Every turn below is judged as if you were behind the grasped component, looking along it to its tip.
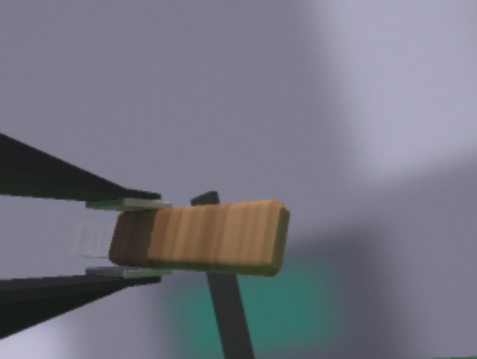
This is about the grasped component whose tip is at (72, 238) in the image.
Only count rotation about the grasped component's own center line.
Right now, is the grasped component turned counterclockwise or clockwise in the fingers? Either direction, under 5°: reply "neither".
Clockwise
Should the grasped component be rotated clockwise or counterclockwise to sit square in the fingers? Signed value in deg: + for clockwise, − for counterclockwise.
-16
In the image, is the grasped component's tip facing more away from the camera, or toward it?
Away
